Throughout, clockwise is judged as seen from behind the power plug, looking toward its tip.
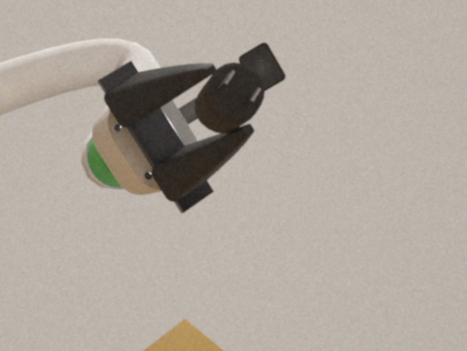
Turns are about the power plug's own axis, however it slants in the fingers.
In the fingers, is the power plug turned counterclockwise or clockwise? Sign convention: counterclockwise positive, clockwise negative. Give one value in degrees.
-24
